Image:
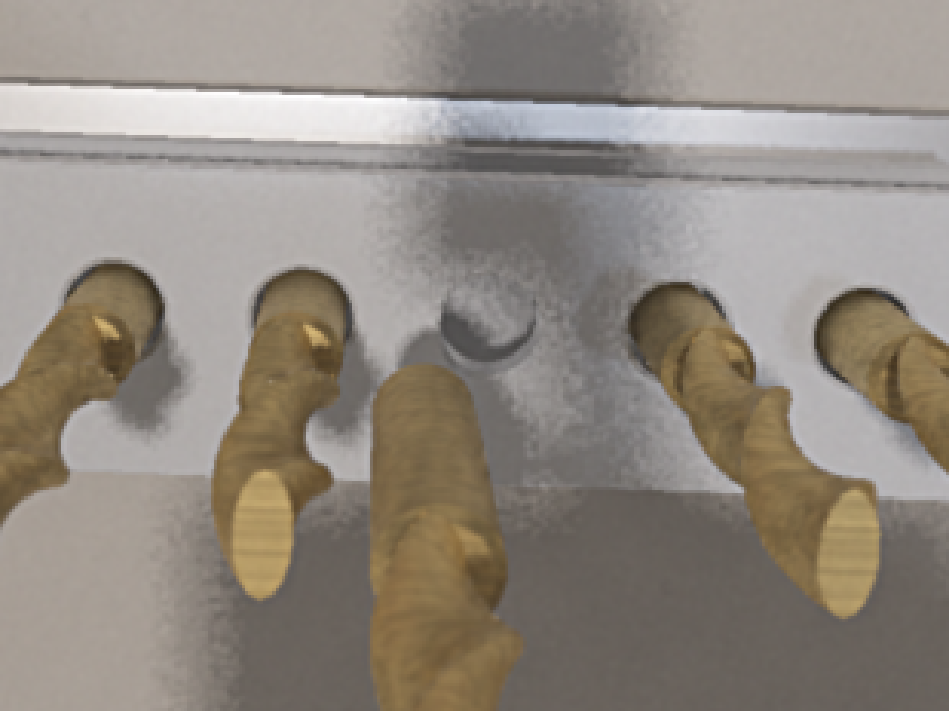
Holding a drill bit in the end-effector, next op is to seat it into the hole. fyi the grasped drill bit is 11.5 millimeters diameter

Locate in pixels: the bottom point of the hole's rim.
(490, 375)
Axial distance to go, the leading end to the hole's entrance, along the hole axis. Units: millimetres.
Hard to tell when looking along the axis: probably 18 to 40 mm. A look from the side would help.
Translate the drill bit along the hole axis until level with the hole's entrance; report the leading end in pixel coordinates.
(414, 331)
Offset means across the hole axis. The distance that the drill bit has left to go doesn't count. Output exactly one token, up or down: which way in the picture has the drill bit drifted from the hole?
down
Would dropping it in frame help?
No
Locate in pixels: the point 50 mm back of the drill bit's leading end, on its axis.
(442, 600)
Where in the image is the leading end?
(423, 410)
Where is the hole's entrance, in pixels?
(490, 325)
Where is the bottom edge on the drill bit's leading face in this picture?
(422, 450)
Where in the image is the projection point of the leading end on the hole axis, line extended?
(514, 403)
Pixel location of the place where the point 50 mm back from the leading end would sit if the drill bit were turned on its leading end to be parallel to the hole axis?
(442, 600)
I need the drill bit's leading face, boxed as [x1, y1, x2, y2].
[382, 370, 464, 450]
